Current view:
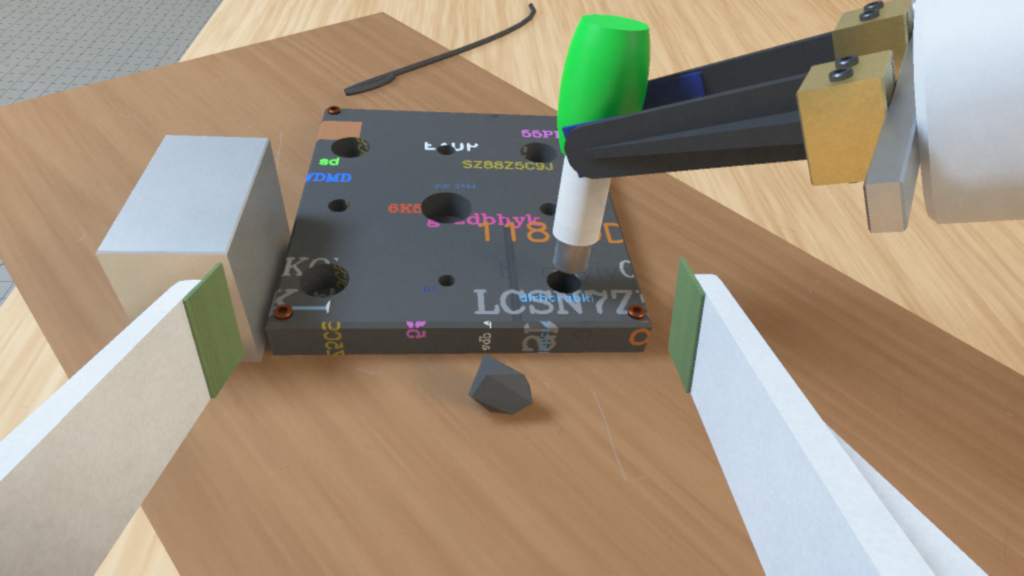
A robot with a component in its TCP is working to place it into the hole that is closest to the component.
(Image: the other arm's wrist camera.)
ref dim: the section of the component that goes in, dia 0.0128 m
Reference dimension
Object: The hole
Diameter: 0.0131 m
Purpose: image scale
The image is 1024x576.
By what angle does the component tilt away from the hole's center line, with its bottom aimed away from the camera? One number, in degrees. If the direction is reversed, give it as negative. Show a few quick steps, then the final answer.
Bottom at (569, 265)
50 mm back along its center line: (593, 138)
If it were straight, that would be at (592, 150)
The difference has a component of 14.2 px farther from the camera
At about 1.61 px/mm, that's 14.2 / 1.61 = 8.8 mm
Its back end leans asin(8.8 / 50) = 10° that way, so its bottom points closer to the camera
=> -10
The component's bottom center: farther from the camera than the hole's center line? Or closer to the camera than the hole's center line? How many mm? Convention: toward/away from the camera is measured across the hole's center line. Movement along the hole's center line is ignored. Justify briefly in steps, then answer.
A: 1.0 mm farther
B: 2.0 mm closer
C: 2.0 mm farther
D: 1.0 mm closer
Bottom at (569, 265), hole at (563, 281)
Gap along the axis ≈ 10.7 mm
Pushed straight in, it lands at (565, 285)
Its miss has a component of 3.6 px closer to the camera
Scale that way ≈ 1.76 px/mm
Offset = 3.6 / 1.76 = 2.0 mm
=> B
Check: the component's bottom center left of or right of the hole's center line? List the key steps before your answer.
Bottom at (569, 265), hole at (563, 281)
Gap along the axis ≈ 10.7 mm
Pushed straight in, it lands at (565, 285)
Its miss has a component of 2.8 px right
Scale that way ≈ 2.57 px/mm
Offset = 2.8 / 2.57 = 1.1 mm
=> Right
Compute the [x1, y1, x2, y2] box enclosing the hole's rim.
[547, 269, 580, 292]
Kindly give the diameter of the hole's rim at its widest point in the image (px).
33 px
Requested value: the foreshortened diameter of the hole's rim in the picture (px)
23 px
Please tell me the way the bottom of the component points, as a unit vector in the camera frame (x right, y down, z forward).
[-0.11, 0.83, 0.55]
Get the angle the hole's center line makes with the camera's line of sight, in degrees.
47°
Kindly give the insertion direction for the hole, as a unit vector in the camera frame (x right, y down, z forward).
[-0.08, 0.72, 0.69]
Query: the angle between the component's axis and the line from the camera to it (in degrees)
59°
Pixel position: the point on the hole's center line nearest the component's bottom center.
(567, 261)
